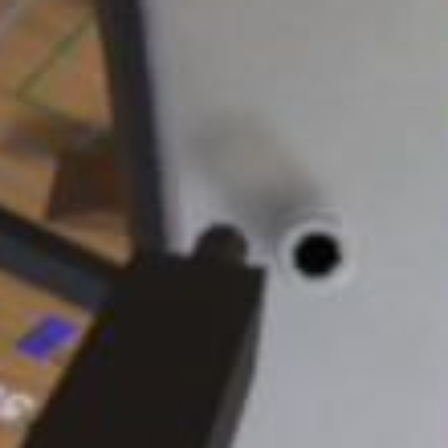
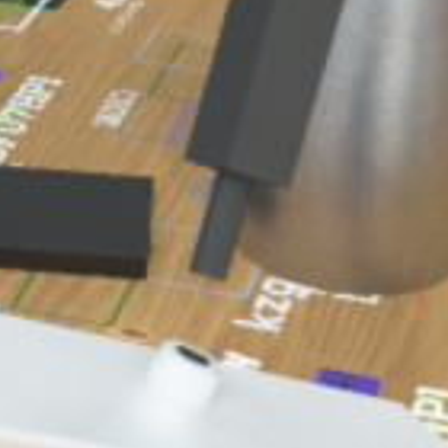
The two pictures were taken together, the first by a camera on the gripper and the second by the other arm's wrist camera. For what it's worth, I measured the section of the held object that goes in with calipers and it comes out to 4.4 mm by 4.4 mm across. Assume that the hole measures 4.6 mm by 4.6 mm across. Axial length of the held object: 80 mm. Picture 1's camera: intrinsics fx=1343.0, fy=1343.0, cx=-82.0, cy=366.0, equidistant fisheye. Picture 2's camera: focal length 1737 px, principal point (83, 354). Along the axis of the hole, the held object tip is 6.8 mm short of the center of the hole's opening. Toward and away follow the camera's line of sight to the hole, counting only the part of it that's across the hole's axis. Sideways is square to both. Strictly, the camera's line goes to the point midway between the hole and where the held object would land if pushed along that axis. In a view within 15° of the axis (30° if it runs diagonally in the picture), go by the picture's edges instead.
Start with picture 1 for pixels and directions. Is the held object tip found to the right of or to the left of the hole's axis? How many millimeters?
left, 7.5 mm

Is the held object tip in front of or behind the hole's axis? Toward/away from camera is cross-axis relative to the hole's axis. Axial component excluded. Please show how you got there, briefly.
Picture 1: tip at (223, 246), hole at (316, 255)
Picture 2: tip at (206, 276), hole at (192, 355)
Let g be the gap along the axis, d the offset away from picture 1's camera, and s the offset to the right in picture 1
s ≈ -7.5 mm
In picture 1 it looks -4.2 mm out along the axis: 0.42 g + 0.9 d + 0.06 s = -4.2
In picture 2 it looks 9.3 mm out along the axis: 0.96 g - 0.24 d - 0.14 s = 9.3
Solving: g = 6.8 mm, d = -7.3 mm
Answer: in front
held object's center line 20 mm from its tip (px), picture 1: (178, 352)
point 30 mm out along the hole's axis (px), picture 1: (389, 413)
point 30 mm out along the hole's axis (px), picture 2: (310, 127)
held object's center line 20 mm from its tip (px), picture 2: (252, 117)
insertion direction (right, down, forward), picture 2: [-0.42, 0.86, 0.30]
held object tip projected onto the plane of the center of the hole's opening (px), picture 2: (182, 325)
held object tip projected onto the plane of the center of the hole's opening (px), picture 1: (214, 218)

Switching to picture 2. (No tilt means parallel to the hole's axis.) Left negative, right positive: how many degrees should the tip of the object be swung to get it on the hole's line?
-11°

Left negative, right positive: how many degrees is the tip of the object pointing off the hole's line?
11°
